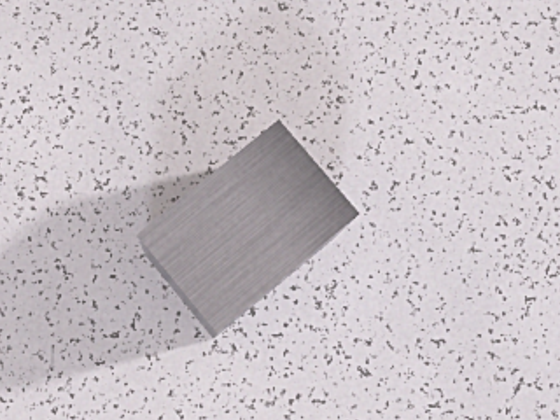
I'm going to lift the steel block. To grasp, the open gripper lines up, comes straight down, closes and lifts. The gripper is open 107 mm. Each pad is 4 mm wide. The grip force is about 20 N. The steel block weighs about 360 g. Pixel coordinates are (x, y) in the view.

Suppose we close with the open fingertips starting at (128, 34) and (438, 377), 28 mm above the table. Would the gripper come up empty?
No
